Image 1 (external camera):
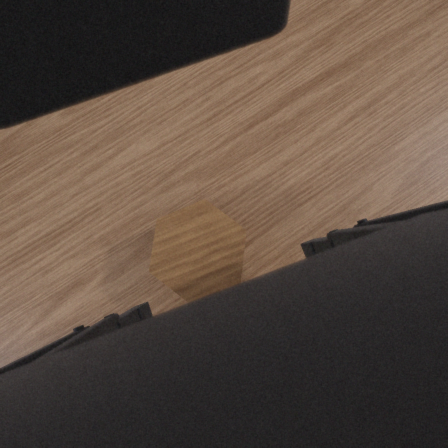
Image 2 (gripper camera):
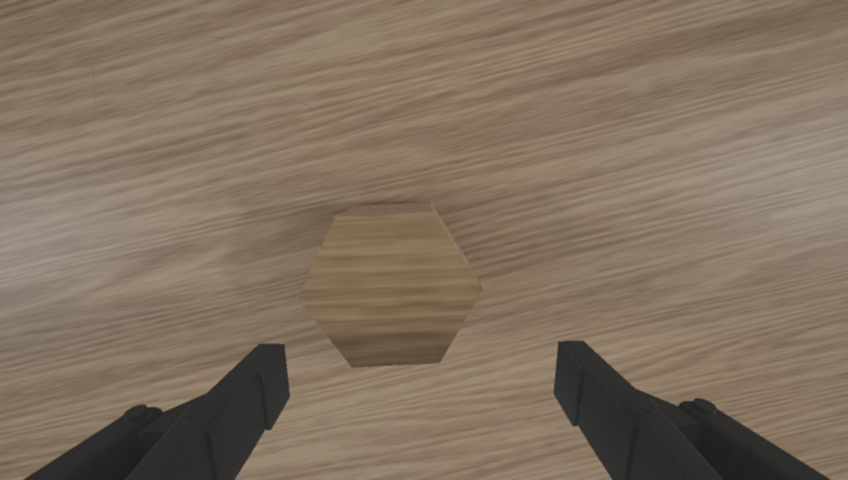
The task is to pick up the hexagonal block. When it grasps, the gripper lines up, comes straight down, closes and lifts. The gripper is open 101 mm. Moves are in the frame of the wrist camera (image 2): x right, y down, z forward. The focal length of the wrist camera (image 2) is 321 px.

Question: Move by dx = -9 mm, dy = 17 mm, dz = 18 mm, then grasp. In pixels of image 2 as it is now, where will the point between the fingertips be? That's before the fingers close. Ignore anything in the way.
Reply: [401, 390]

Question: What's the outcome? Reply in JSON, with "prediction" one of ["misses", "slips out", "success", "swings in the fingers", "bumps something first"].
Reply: {"prediction": "misses"}
